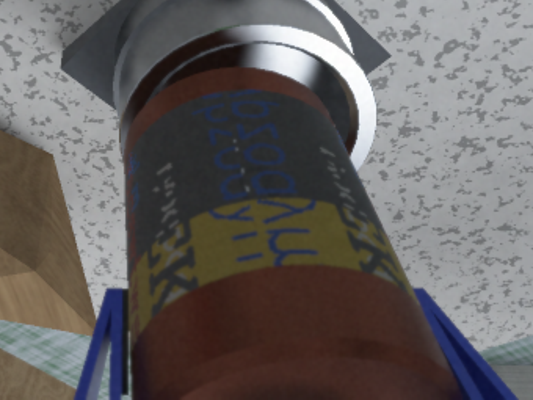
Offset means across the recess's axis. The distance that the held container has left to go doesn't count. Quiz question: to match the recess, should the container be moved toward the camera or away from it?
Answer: Away from it
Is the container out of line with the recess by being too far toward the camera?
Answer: Yes
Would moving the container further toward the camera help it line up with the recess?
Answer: No
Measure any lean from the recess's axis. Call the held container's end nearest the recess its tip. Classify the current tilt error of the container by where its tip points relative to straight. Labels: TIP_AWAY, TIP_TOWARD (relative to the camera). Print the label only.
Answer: TIP_TOWARD
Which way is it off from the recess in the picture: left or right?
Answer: Left
